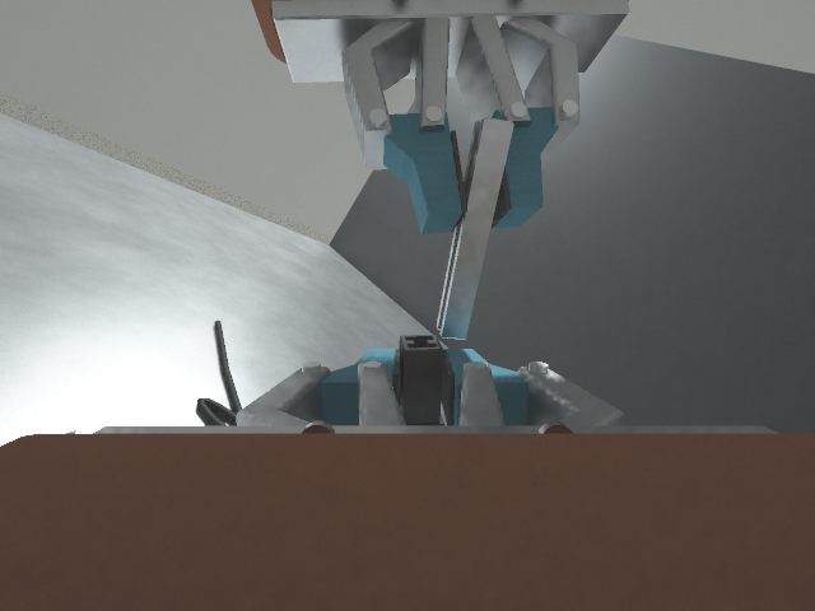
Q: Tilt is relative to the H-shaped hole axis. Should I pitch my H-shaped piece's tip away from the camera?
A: No.
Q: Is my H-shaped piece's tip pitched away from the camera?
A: Yes.
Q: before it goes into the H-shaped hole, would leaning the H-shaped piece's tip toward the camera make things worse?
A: no
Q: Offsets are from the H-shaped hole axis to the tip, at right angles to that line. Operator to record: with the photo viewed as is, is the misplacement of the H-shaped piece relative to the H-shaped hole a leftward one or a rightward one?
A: Rightward
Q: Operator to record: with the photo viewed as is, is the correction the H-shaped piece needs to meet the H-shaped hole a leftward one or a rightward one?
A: Leftward
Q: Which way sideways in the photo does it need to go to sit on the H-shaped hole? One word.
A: left
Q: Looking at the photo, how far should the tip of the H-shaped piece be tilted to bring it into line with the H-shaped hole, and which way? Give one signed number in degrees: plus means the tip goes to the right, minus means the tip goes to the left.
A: 7°
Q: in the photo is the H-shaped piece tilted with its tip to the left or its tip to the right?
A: left
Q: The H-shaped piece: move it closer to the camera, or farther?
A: Closer
